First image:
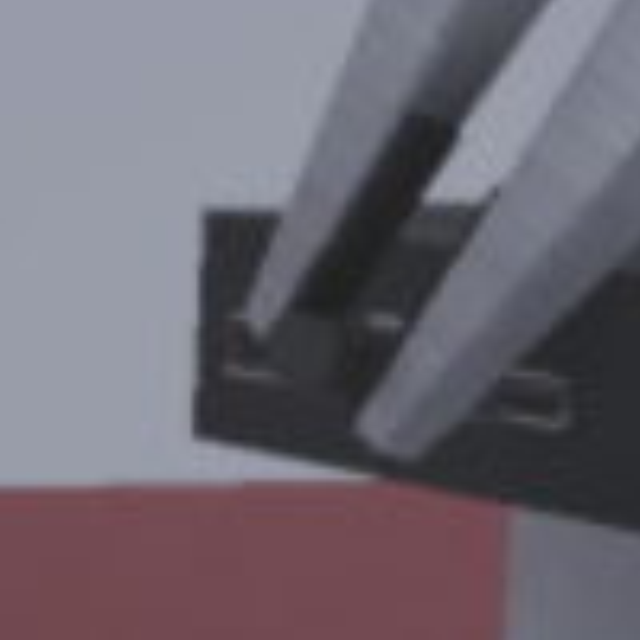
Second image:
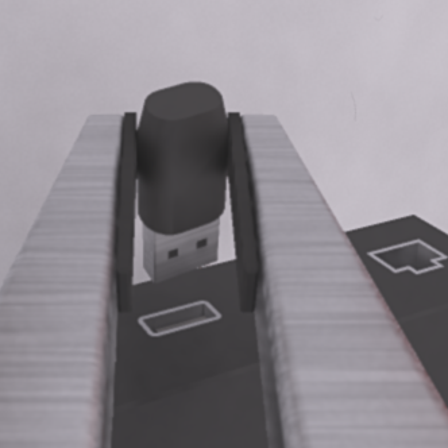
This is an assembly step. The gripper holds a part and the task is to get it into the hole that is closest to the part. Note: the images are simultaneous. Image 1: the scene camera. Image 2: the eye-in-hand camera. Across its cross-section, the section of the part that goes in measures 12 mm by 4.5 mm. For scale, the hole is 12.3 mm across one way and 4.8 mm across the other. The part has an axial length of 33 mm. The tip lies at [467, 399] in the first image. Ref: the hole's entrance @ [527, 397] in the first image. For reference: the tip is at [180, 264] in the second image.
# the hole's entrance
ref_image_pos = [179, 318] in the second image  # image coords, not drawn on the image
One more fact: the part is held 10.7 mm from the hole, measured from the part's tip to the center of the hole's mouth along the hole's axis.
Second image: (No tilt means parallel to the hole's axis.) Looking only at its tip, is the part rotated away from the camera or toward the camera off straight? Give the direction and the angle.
Away from the camera, 16°

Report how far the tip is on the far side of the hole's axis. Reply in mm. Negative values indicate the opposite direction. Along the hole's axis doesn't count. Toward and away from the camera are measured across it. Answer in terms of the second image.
-0.1

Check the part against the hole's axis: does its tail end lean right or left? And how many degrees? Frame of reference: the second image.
0°

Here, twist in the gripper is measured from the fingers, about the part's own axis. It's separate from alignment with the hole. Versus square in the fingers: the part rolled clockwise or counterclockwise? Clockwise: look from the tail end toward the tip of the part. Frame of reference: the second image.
counterclockwise
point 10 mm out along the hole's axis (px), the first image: [470, 400]
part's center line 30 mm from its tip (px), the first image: [317, 353]
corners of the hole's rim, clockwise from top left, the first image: [494, 371], [563, 384], [560, 422], [492, 409]
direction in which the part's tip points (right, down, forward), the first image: [0.59, 0.12, 0.80]
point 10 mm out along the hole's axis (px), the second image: [180, 267]
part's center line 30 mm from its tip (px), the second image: [183, 119]
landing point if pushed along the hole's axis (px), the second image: [179, 318]
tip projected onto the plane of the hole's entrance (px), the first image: [528, 396]
